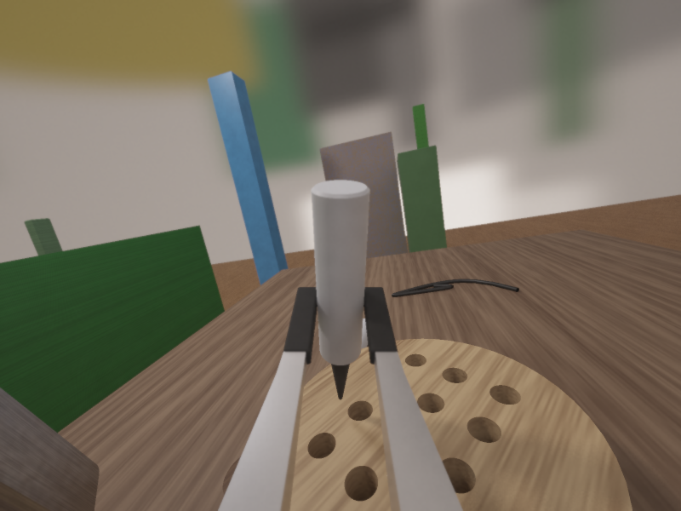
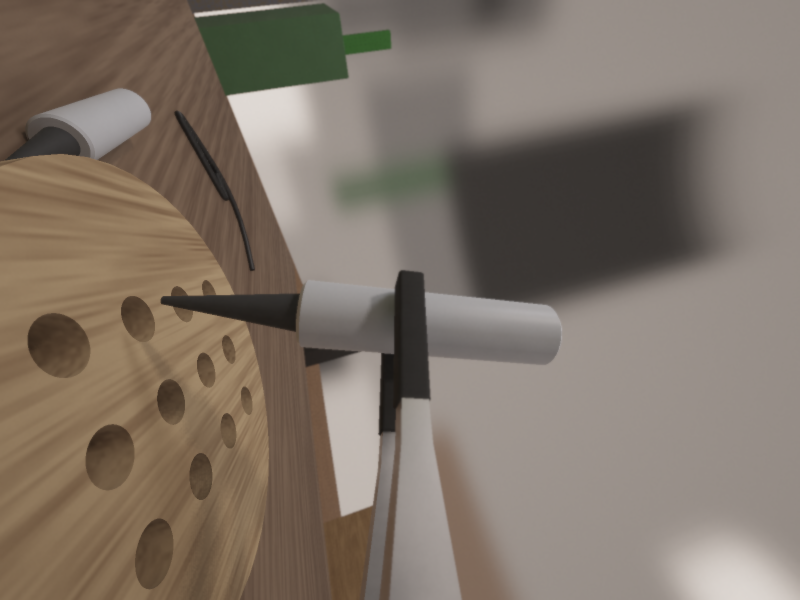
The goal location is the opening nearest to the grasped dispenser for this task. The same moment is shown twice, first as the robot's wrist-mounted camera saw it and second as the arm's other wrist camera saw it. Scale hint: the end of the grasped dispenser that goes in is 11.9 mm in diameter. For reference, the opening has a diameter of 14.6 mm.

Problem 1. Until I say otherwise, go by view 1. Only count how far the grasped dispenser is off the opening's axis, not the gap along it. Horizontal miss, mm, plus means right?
-9 mm

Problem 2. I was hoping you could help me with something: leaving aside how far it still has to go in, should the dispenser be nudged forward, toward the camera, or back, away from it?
back

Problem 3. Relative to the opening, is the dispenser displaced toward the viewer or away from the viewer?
Toward the viewer

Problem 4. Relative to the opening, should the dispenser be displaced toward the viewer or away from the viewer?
Away from the viewer

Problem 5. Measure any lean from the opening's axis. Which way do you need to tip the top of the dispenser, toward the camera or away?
away

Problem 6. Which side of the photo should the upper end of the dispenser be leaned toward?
The left.
